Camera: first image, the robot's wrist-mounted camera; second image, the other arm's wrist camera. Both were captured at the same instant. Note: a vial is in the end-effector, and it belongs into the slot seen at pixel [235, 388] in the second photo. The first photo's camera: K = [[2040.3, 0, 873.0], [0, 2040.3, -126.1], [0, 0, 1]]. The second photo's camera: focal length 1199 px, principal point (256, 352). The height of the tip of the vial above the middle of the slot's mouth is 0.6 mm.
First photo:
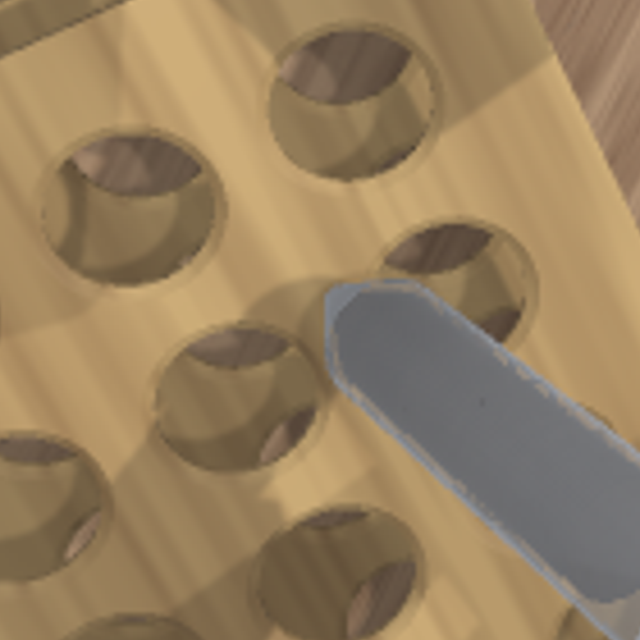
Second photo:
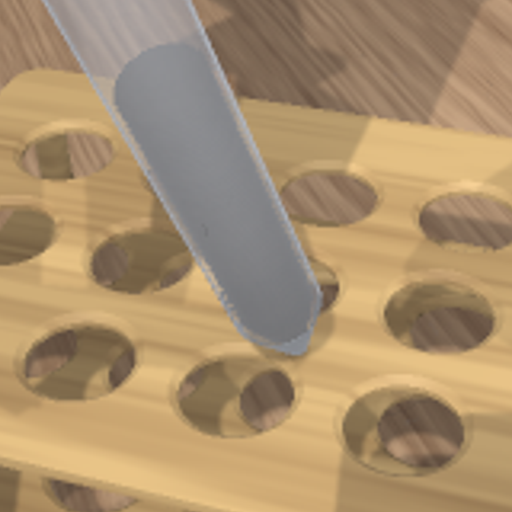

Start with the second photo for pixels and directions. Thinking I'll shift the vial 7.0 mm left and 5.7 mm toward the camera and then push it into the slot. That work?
Not yet. Tilt the vial's rear end 15° right and 16° away from the camera, pivoting on its tip. Then make that move, and guide it straight in.
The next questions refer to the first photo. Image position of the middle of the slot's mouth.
(450, 300)
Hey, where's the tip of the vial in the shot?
(338, 299)
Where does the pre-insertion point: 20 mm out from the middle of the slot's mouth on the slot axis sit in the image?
(474, 412)
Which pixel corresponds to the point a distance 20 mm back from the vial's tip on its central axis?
(451, 395)
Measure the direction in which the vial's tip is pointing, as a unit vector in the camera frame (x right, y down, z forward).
[-0.62, -0.19, 0.76]
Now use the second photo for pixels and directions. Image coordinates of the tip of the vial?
(297, 345)
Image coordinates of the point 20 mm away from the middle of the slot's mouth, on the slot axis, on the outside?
(226, 243)
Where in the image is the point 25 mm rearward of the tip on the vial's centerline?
(230, 217)
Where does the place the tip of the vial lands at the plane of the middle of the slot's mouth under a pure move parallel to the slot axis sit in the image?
(297, 349)
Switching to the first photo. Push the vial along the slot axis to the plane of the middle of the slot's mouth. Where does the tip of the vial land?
(337, 296)
